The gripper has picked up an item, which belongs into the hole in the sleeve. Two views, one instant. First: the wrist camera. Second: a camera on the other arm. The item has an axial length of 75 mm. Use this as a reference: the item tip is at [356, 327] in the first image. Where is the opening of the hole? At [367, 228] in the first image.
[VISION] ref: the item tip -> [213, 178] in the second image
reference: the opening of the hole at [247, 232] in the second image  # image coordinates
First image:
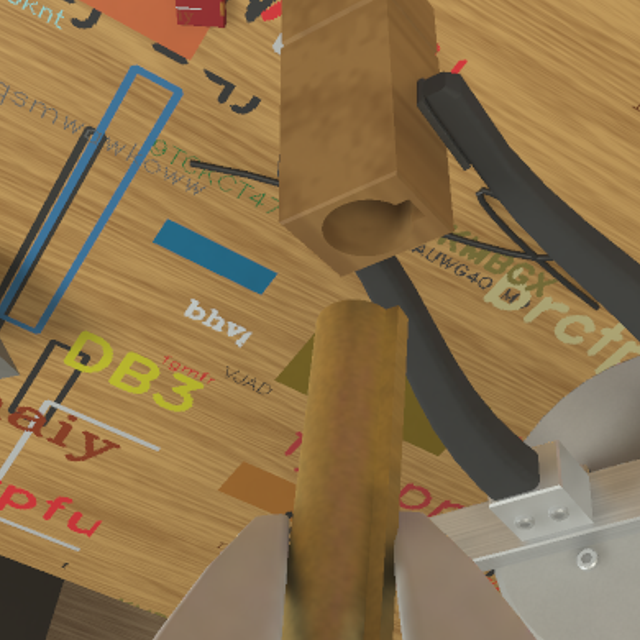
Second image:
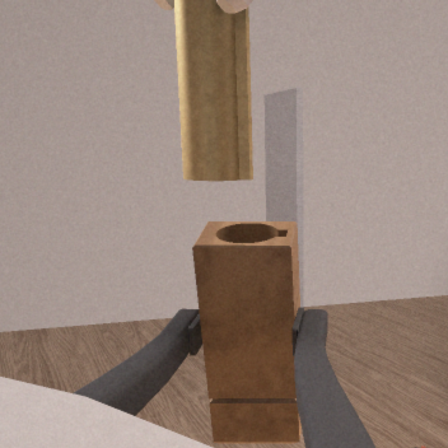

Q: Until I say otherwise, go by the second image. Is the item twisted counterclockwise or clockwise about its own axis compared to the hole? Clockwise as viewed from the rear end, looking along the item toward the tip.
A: clockwise

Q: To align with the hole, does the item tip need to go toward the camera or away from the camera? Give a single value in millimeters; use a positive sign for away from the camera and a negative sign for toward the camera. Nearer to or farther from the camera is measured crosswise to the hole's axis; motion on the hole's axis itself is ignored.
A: 3

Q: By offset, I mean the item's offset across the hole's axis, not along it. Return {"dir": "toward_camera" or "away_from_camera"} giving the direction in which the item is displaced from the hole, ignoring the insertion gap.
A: {"dir": "toward_camera"}

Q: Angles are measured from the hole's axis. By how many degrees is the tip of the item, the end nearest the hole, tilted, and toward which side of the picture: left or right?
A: 3° to the left

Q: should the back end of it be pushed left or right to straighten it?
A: left

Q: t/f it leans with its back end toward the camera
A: false

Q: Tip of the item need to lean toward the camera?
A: No
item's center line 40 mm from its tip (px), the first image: [334, 575]
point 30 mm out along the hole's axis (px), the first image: [374, 412]
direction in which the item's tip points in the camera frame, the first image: [0.06, -0.72, 0.69]
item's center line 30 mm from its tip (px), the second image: [206, 13]
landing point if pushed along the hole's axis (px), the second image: [218, 239]
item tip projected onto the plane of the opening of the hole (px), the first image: [353, 256]
